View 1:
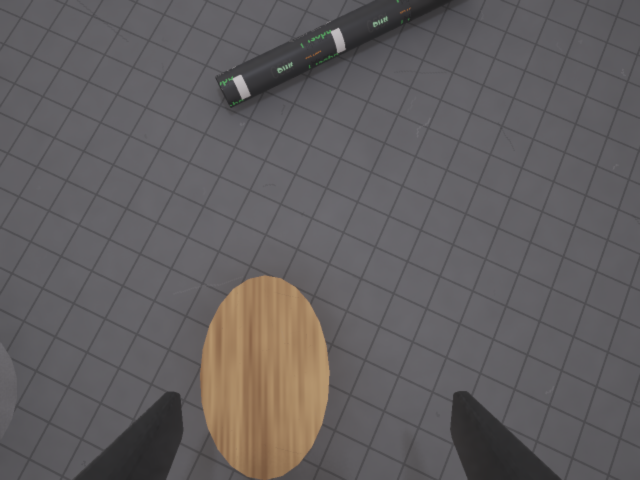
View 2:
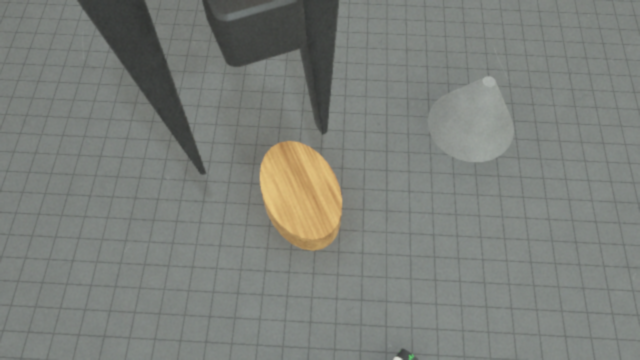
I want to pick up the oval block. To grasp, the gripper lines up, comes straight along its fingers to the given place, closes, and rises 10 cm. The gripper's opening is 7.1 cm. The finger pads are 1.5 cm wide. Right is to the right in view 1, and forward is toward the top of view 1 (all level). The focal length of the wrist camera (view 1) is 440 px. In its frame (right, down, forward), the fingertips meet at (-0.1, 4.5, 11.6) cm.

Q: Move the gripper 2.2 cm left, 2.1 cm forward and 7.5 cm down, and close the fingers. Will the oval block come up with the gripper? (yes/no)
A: yes

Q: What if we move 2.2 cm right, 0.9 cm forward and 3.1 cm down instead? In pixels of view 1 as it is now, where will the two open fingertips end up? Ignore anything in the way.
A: (276, 365) and (487, 365)

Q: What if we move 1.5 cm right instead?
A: (238, 412) and (508, 412)

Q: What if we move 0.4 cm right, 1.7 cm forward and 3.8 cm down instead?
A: (229, 340) and (429, 340)

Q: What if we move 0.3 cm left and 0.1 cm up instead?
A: (168, 413) and (441, 413)

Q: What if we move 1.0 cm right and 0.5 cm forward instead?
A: (220, 392) and (487, 392)

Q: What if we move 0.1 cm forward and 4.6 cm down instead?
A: (219, 383) and (413, 383)

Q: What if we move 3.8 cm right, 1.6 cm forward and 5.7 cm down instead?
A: (324, 339) and (502, 339)
